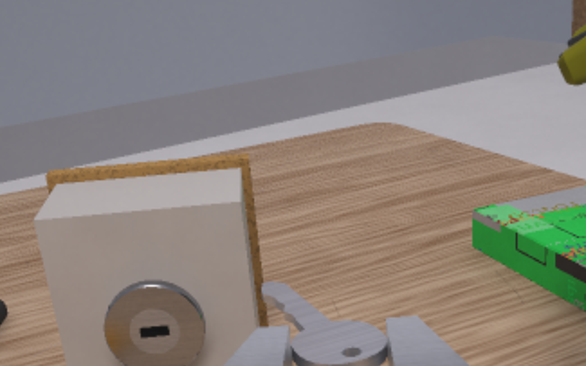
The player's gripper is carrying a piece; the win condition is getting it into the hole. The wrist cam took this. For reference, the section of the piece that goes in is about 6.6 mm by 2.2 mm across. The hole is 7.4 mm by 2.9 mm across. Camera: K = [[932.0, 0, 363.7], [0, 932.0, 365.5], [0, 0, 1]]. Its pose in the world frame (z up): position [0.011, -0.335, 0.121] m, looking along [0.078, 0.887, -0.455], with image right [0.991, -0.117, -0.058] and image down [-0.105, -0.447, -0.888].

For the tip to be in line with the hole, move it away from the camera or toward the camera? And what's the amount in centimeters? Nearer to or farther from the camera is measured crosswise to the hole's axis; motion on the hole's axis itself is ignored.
away, 2.1 cm

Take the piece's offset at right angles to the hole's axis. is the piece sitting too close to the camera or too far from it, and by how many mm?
too close to the camera, 21 mm

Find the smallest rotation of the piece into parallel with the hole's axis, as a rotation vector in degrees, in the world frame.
[-1, 0, -21]

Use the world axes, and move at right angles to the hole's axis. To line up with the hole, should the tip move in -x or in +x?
-x

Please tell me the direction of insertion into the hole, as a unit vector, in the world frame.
[0.00, 1.00, 0.00]

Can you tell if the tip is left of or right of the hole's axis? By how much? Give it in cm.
right, 2.6 cm

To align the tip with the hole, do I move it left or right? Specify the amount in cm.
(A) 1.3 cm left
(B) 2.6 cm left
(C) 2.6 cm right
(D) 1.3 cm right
B
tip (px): (267, 286)
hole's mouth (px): (154, 331)
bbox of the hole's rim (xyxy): [139, 324, 170, 338]
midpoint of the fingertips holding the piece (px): (338, 341)
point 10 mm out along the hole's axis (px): (151, 348)
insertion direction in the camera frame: [-0.12, -0.45, 0.89]
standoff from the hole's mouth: 1.6 cm
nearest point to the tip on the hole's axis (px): (149, 358)
